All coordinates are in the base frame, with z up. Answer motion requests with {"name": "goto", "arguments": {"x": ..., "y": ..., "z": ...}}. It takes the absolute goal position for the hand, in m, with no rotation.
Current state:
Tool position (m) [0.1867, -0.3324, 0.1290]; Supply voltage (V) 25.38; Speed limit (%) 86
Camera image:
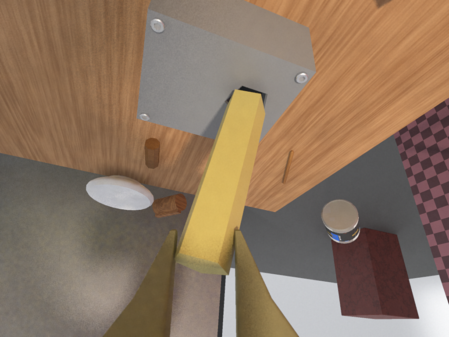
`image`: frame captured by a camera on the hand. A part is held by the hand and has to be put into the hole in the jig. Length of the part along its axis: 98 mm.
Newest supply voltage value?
25.38 V
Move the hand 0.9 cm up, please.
{"name": "goto", "arguments": {"x": 0.1867, "y": -0.3324, "z": 0.1380}}
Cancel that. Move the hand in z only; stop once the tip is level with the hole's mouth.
{"name": "goto", "arguments": {"x": 0.1867, "y": -0.3324, "z": 0.1229}}
